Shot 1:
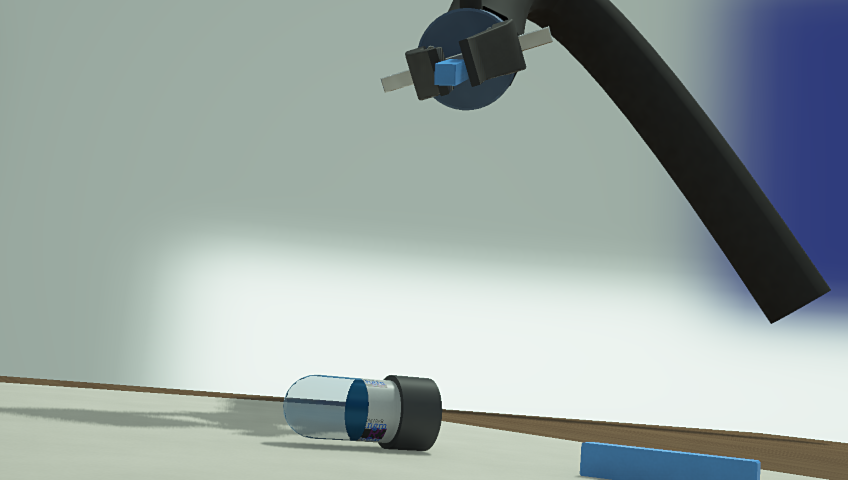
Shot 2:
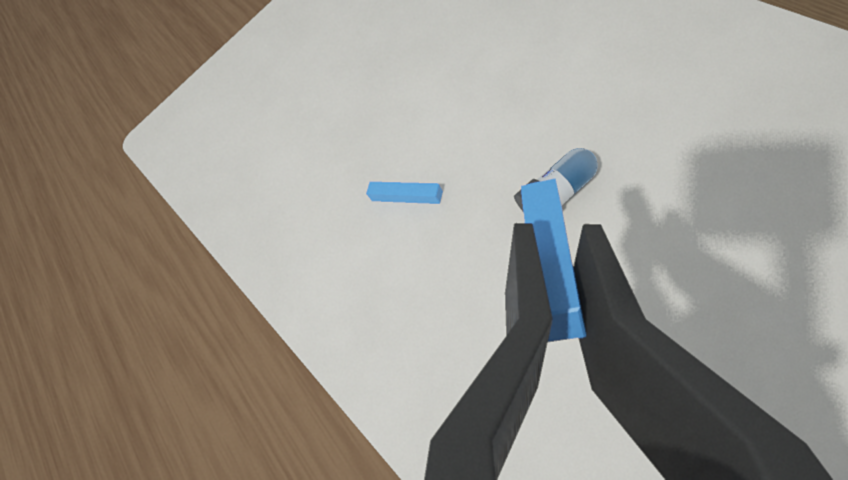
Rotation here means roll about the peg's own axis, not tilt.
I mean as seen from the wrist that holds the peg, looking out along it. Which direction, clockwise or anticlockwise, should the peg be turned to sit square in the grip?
Clockwise

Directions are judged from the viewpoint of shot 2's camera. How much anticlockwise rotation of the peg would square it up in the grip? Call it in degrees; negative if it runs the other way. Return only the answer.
-19

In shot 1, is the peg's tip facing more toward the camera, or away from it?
Toward

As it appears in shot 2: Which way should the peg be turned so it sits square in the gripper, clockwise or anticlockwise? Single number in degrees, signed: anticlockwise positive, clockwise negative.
-19

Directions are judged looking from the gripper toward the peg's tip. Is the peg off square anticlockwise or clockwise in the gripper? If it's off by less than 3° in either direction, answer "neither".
Anticlockwise
